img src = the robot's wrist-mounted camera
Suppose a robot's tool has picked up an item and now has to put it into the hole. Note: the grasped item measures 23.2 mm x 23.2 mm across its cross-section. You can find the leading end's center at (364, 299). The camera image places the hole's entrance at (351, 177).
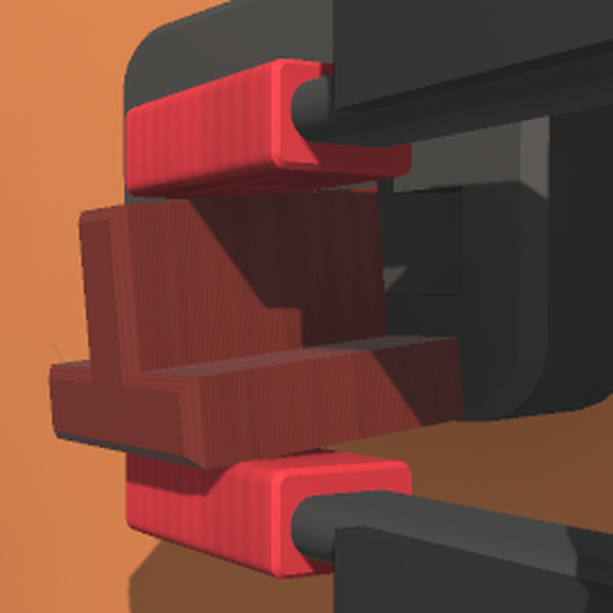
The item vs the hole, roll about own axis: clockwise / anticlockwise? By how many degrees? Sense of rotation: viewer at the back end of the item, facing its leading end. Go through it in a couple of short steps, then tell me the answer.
Across its leading end, its midline runs from (356, 201) to (371, 396)
Matched to the hole, that would run from (359, 201) to (368, 395)
So it's rolled about 2° anticlockwise
Final answer: 2 deg anticlockwise
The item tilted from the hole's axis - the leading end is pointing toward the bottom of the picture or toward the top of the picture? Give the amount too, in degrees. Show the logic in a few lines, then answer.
Leading end at (364, 299)
30 mm back along its center line: (131, 328)
If it were straight, that would be at (138, 308)
The difference has a component of 21.1 px toward the bottom of the picture
At about 10.54 px/mm, that's 21.1 / 10.54 = 2.0 mm
Its back end leans asin(2.0 / 30) = 4° that way, so its leading end points toward the top of the picture
Final answer: 4 deg up
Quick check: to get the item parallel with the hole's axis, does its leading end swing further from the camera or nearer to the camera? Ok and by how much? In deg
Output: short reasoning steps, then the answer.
If it were straight, the item would be seen about 40° from end-on
It's seen about 42° from end-on
Its back end leans 42 - 40 = 2° further from the camera, so its leading end points nearer to the camera
Final answer: 2 deg further
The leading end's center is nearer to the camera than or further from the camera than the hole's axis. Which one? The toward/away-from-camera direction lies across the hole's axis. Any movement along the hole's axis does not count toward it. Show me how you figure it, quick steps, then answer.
Leading end at (364, 299), hole at (351, 177)
Gap along the axis ≈ 4.2 mm
Pushed straight in, it lands at (391, 298)
Its miss has a component of 43.9 px nearer to the camera
Scale that way ≈ 7.79 px/mm
Offset = 43.9 / 7.79 = 5.6 mm
Final answer: nearer
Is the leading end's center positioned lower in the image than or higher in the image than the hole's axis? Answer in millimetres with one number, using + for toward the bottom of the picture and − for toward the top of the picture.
13.3
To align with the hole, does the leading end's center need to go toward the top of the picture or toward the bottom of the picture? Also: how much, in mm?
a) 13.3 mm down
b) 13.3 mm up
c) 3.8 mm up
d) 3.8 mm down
b
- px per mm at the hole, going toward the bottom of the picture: 9.0
